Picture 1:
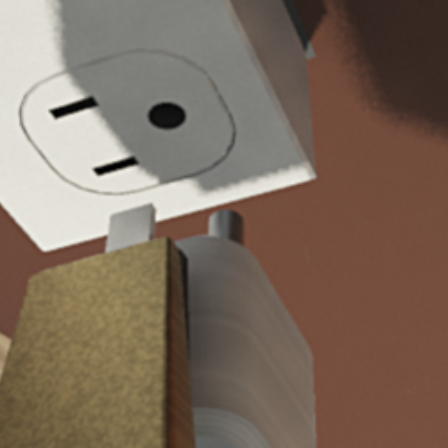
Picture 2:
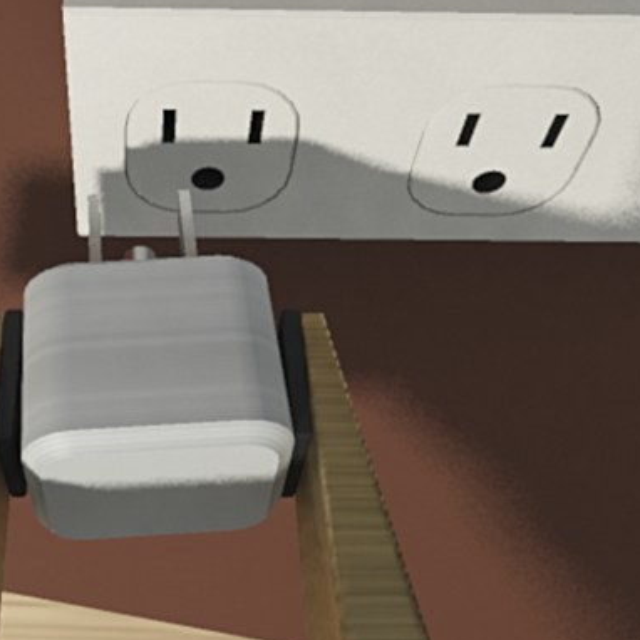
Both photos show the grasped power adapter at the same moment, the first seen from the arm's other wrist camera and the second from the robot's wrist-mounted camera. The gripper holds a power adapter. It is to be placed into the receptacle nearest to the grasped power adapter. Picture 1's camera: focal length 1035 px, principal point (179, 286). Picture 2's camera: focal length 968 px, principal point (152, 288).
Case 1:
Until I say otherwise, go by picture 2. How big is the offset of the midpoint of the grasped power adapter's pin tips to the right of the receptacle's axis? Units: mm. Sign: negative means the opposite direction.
-11
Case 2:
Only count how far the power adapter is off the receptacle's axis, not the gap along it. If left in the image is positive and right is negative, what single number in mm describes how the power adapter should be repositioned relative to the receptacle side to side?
-11 mm
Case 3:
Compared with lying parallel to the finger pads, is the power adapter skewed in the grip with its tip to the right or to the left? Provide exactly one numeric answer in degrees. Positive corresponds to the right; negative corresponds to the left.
-4
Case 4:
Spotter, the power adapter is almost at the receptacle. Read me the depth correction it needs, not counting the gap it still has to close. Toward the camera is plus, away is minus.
+4 mm
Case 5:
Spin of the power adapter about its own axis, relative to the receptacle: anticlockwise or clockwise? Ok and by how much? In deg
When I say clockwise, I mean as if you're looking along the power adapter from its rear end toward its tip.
Anticlockwise, 1 deg
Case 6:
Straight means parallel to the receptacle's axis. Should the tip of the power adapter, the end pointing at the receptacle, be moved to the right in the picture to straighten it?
Yes
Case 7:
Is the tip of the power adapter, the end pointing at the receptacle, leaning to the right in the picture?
No
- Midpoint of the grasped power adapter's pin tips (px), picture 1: (187, 229)
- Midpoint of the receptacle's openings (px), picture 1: (128, 128)
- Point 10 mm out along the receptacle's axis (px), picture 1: (125, 182)
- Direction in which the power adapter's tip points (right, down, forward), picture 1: [0.04, -0.78, 0.63]
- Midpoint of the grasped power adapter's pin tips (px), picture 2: (138, 229)
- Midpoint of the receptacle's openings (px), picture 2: (210, 151)
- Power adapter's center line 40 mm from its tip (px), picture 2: (158, 479)
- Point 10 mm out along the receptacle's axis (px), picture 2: (212, 201)
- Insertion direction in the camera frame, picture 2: [0.00, -0.80, 0.60]
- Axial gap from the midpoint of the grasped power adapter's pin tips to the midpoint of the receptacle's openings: 12 mm
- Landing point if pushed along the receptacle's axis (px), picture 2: (139, 171)
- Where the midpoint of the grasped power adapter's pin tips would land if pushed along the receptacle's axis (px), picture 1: (187, 167)
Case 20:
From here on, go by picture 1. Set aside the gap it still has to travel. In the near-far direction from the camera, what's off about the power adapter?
It's too far from the camera.
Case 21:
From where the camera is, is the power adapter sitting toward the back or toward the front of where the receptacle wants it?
back
